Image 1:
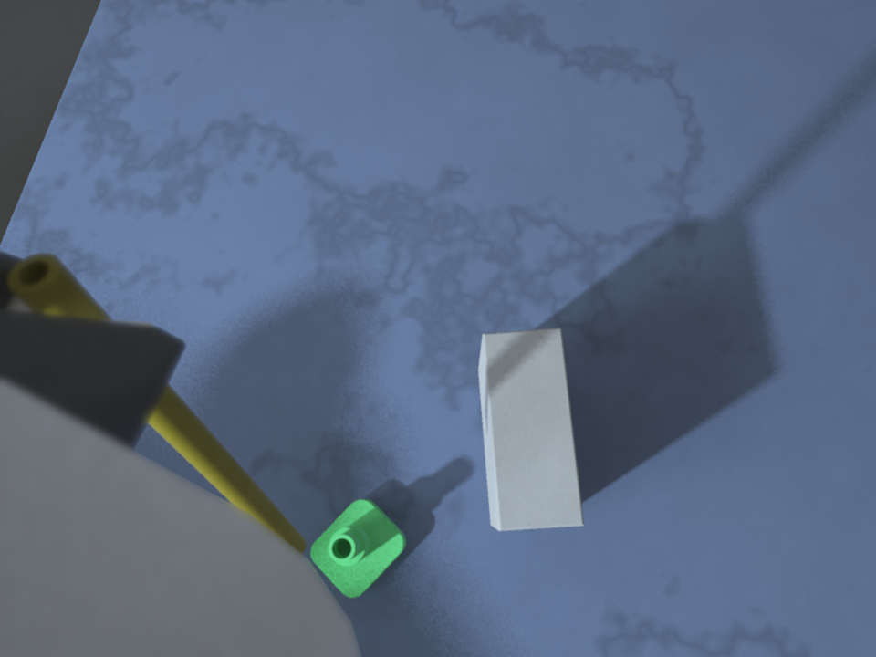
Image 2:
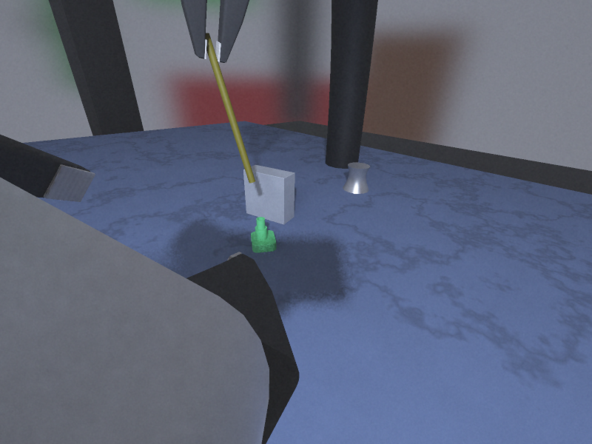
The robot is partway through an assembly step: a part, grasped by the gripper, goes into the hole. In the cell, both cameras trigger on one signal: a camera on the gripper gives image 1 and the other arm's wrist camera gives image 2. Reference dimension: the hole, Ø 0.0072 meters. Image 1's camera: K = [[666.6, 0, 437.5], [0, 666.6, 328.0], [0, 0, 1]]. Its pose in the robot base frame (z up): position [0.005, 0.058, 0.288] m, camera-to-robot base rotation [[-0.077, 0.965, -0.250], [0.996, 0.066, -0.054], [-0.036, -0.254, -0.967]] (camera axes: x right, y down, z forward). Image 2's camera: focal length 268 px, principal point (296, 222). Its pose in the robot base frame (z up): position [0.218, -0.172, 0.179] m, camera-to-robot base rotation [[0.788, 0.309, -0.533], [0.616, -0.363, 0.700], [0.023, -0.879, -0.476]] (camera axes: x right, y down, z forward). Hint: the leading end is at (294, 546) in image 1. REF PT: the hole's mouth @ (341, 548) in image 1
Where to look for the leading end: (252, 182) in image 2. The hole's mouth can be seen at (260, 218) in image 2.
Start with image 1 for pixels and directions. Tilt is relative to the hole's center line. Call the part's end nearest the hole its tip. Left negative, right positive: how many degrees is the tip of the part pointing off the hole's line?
2°
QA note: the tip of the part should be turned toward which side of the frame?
Left
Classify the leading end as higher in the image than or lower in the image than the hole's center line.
Higher
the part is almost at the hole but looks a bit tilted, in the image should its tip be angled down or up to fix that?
its tip should be angled up.
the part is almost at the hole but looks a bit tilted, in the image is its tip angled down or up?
its tip is angled down.
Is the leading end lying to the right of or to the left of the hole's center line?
Left
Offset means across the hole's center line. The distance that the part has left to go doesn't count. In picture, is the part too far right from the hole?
No
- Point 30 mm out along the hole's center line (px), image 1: (325, 554)
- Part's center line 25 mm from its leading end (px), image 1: (271, 521)
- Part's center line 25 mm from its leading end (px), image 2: (244, 158)
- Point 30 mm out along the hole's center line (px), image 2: (259, 194)
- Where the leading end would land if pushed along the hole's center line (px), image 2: (254, 220)
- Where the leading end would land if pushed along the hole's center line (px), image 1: (324, 538)
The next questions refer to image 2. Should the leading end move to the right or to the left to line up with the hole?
Right
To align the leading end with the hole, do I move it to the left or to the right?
Right
